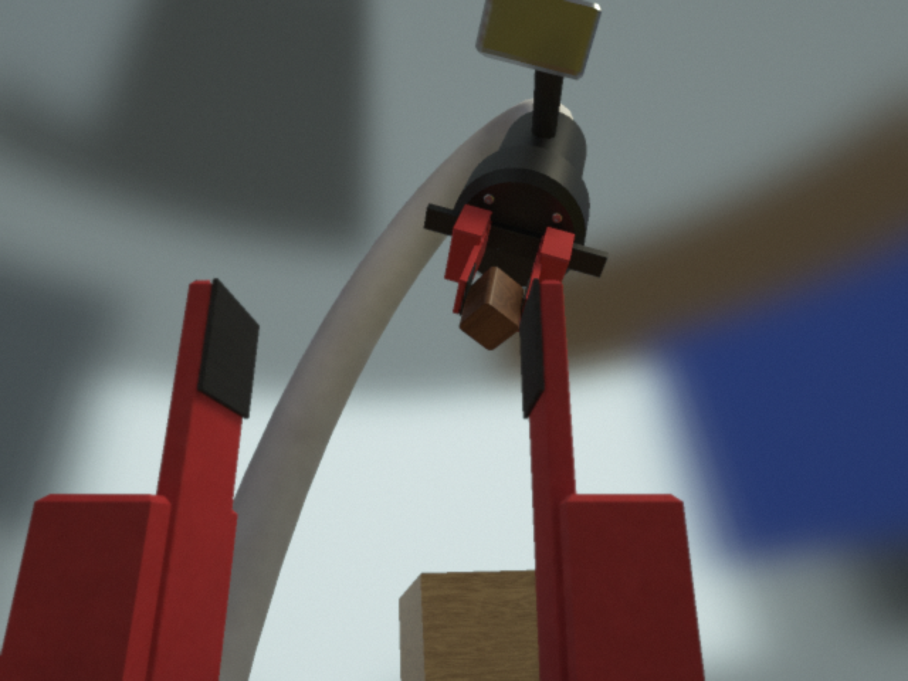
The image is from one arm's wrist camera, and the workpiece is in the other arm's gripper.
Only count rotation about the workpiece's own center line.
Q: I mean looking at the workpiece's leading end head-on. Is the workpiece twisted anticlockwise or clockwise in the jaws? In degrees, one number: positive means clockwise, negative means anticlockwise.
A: 30
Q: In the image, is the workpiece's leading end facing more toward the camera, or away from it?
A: Toward
